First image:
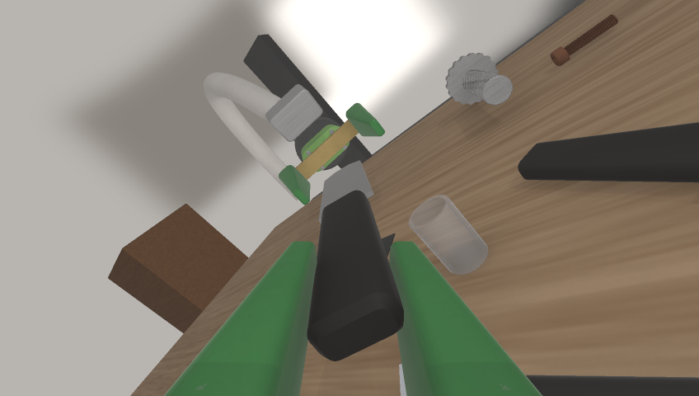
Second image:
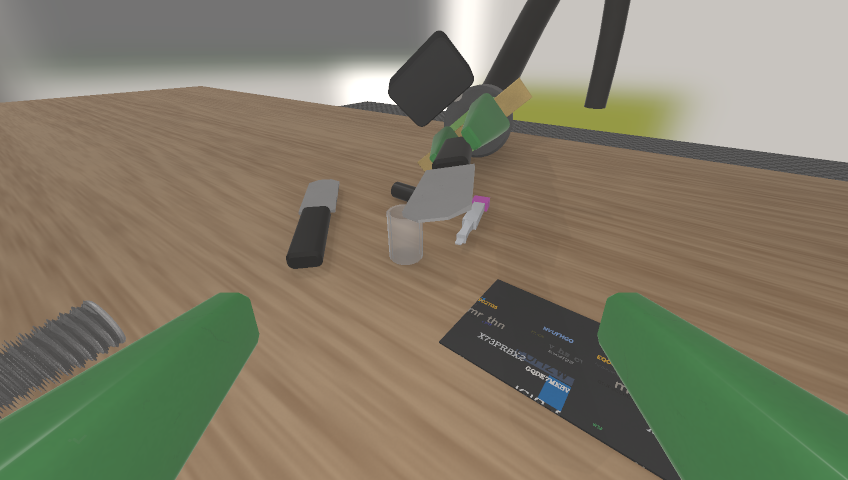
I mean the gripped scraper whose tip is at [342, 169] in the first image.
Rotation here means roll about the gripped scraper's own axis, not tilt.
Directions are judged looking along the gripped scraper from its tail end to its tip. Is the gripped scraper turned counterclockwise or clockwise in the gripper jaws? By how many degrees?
30 degrees counterclockwise
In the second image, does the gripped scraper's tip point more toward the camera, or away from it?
toward
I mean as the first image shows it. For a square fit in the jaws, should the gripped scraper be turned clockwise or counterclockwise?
clockwise
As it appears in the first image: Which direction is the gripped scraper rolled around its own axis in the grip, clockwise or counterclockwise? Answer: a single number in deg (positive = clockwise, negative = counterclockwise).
-30
